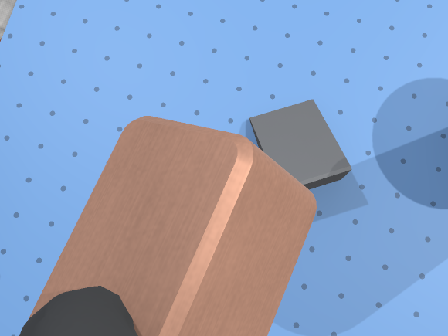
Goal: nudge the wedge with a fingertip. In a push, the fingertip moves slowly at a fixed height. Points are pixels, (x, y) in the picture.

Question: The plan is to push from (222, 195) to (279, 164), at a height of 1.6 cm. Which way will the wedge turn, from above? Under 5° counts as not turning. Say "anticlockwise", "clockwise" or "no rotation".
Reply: no rotation
